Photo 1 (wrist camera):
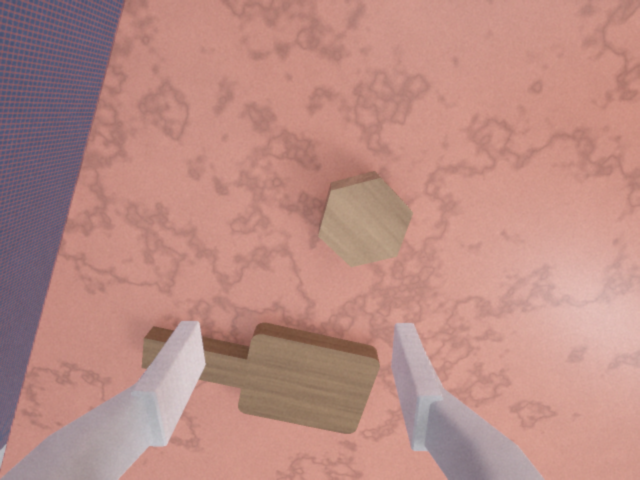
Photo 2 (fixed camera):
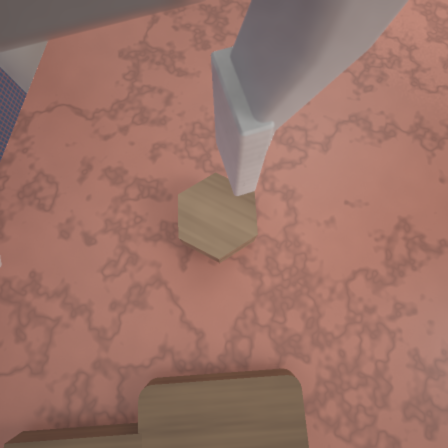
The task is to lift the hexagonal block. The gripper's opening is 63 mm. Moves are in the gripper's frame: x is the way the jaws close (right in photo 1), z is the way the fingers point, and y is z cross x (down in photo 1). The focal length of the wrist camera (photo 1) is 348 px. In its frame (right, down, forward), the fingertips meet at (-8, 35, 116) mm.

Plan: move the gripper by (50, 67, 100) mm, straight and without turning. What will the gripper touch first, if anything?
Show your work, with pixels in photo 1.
Path of the gripper's tip: (297, 344) to (387, 334)
Height above the table: 113 mm to 13 mm
Nothing is in the way.
Answer: Nothing

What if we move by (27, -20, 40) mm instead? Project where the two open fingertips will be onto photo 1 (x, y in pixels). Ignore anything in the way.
(294, 245) and (445, 246)

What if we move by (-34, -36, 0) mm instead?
(74, 241) and (284, 242)
